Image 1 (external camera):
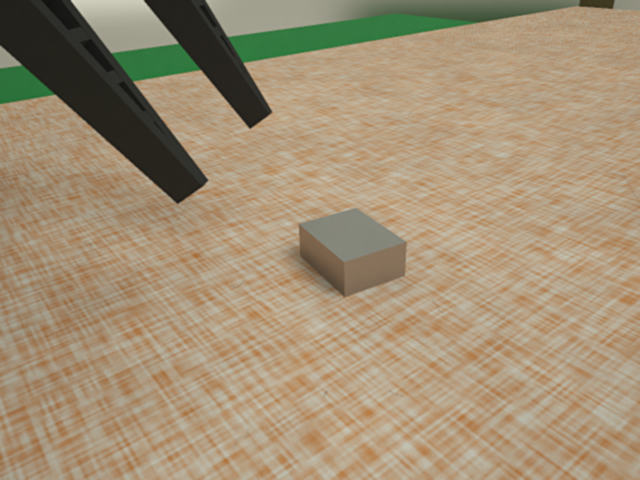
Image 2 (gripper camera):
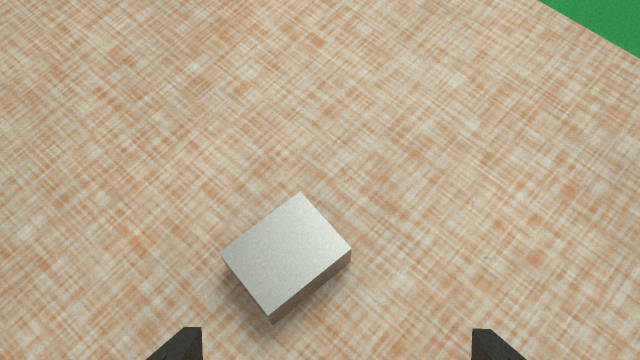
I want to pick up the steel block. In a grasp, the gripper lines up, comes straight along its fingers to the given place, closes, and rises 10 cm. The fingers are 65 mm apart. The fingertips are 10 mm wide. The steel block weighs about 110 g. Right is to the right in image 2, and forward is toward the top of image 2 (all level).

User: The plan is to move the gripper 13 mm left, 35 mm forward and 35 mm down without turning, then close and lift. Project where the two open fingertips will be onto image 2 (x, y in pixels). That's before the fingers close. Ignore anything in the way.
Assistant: [194, 254] and [393, 255]

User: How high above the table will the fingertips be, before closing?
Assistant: 18 mm

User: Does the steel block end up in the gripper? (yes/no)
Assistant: no
